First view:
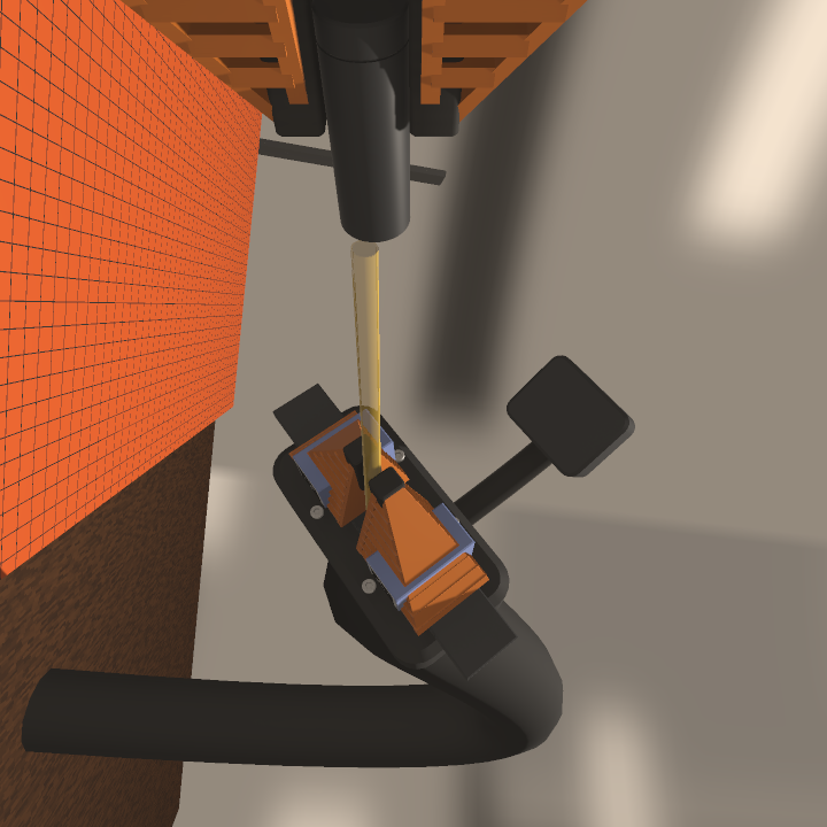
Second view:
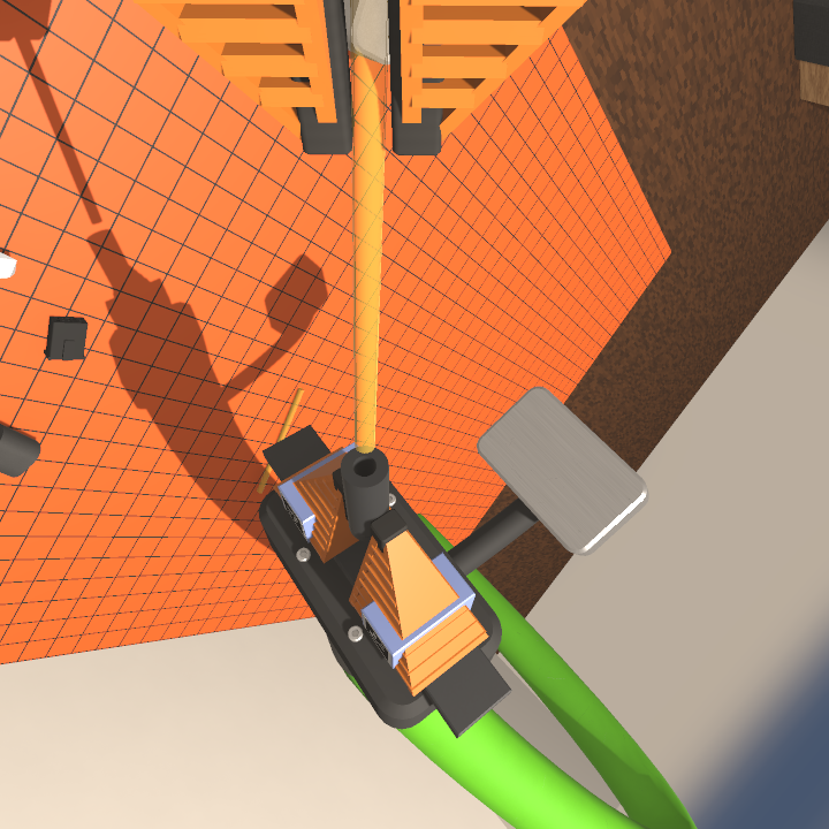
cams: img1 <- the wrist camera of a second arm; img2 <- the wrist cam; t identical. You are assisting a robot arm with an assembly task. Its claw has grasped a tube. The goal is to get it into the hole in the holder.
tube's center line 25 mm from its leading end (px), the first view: (367, 338)
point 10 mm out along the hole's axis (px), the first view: (378, 258)
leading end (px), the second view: (364, 445)
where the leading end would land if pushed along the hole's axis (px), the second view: (365, 456)
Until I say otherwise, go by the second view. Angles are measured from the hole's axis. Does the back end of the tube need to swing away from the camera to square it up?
No
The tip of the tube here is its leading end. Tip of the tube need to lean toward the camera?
No
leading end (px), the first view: (364, 248)
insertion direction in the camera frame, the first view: [0.00, -0.51, -0.86]
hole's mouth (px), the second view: (364, 466)
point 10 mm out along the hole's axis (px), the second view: (363, 446)
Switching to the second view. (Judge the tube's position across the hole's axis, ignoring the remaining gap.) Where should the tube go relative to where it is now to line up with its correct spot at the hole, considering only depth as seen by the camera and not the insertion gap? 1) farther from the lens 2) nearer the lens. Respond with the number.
2
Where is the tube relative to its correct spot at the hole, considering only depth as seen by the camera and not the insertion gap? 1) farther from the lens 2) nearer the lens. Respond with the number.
1
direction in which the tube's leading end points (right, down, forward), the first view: [0.04, -0.58, -0.82]
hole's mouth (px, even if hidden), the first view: (375, 217)
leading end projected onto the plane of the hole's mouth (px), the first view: (362, 224)
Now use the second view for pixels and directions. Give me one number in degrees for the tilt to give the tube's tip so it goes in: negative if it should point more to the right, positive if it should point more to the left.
-3°
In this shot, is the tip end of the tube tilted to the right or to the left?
It's tilted to the left.
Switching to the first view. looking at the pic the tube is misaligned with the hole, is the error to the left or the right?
to the left
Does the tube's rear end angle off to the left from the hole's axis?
yes
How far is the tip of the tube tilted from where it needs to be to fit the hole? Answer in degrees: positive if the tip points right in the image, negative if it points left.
+3°
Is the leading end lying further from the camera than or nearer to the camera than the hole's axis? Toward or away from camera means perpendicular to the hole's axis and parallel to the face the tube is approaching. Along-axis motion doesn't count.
nearer
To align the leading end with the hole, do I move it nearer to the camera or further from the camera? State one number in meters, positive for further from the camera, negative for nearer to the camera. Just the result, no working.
0.0016
